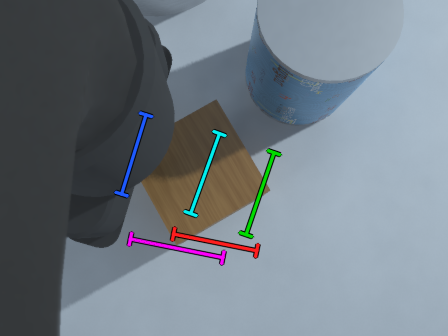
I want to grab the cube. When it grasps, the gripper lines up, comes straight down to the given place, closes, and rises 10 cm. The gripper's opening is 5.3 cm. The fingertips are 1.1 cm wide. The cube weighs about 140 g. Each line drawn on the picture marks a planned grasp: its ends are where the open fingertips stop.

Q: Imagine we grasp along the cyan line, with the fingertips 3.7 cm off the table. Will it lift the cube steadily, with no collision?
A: No.
